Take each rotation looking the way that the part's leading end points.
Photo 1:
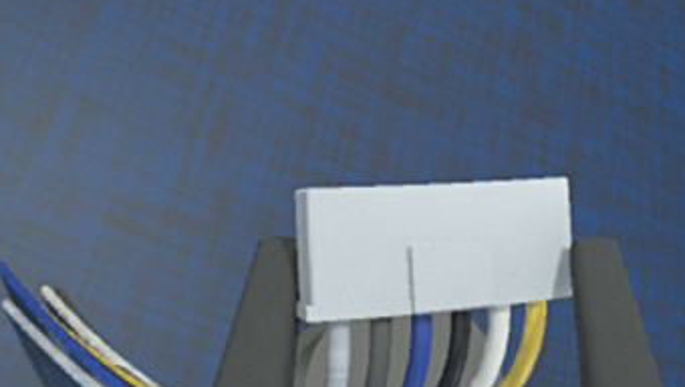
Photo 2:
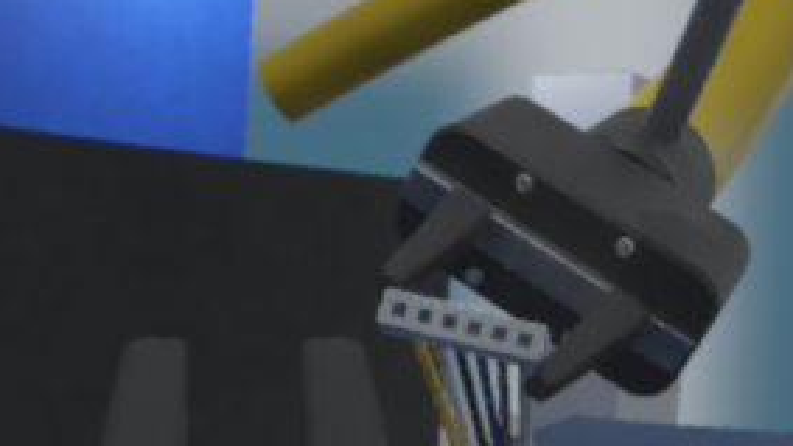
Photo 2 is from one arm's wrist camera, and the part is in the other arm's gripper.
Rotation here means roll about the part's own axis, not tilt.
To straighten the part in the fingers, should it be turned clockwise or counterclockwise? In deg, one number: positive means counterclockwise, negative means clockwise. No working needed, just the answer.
21
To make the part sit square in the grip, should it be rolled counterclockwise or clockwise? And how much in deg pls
counterclockwise, 21 degrees
